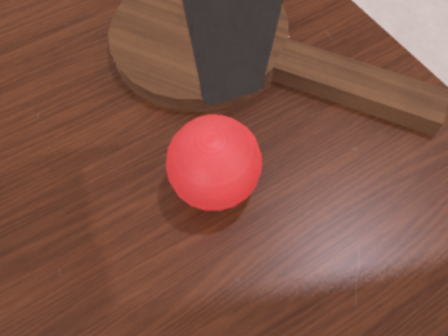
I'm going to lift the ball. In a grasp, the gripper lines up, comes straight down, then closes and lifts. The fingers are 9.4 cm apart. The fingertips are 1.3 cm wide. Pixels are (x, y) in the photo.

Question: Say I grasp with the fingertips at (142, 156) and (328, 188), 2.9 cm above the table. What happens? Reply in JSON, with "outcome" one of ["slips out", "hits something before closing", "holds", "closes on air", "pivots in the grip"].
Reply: {"outcome": "holds"}
